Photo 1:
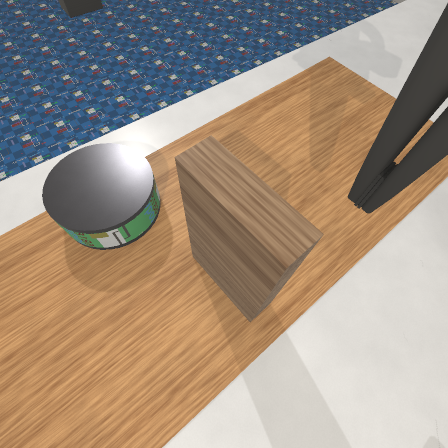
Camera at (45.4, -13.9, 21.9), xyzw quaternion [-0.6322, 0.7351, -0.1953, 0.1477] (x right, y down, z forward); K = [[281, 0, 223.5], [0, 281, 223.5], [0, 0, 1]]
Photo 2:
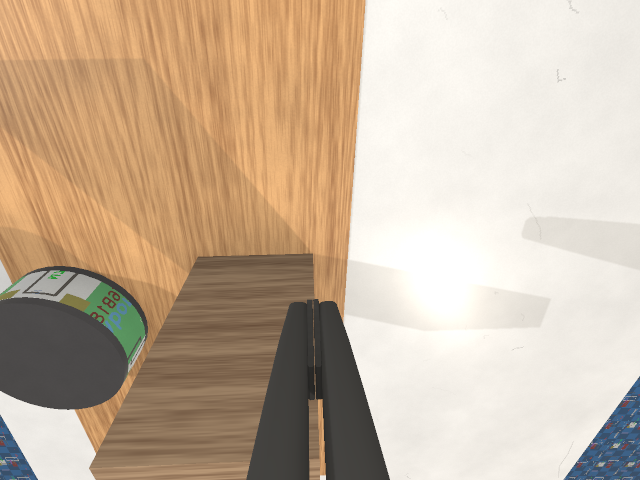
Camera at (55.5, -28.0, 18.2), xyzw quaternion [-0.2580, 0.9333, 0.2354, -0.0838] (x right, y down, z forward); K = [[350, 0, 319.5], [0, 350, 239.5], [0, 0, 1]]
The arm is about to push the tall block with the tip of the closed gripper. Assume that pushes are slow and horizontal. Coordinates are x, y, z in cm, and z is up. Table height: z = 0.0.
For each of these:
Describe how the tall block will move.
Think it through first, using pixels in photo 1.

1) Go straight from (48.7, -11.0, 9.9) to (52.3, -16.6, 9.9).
Center of mass: (234, 249)
Path: (134, 299) to (250, 211)
The push is 9.9 cm up, and the edge of the base is 1.1 cm past the center of mass.
Tipping takes table friction over about 0.1, and most tables have more.
Answer: It starts to tip over.
